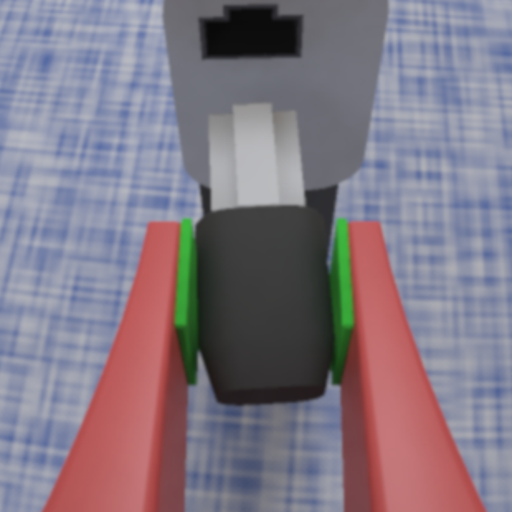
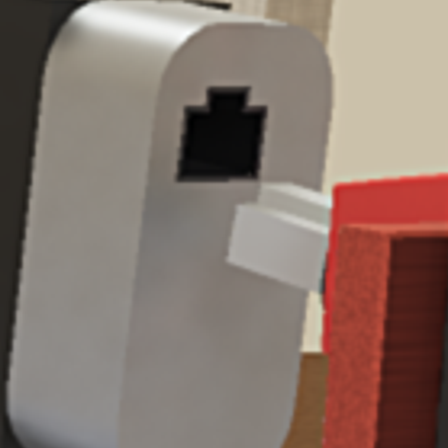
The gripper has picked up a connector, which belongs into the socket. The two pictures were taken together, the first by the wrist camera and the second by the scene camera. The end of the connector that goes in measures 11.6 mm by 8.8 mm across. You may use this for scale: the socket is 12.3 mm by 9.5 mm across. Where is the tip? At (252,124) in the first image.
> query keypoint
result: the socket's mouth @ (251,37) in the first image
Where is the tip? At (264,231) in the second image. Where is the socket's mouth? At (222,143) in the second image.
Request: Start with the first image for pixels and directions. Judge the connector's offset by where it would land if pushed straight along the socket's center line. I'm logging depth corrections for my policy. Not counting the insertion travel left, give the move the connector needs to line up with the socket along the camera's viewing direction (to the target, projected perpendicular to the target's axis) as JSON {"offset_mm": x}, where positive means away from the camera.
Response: {"offset_mm": -8.5}
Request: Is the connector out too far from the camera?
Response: Yes
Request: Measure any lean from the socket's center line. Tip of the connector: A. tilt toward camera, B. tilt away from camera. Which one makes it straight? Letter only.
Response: B
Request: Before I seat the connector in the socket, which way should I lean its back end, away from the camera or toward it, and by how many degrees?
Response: Toward the camera, by 4 degrees.
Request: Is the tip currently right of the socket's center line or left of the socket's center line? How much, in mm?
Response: 0.2 mm left
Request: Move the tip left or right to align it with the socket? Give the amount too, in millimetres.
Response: 0.2 mm right
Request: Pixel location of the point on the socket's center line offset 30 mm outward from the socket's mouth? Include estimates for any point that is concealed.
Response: (257,239)
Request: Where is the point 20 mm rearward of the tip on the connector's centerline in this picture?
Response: (261,261)
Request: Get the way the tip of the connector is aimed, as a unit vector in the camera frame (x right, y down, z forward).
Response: [-0.06, -0.81, 0.58]
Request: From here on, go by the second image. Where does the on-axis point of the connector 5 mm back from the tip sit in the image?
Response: (298,242)
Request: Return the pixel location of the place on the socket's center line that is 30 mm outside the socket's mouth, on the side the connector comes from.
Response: (424,190)
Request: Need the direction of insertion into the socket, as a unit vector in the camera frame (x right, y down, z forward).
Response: [-0.74, -0.20, 0.64]
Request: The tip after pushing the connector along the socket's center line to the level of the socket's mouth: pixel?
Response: (212,217)
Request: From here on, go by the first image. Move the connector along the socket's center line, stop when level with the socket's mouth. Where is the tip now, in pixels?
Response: (251,77)
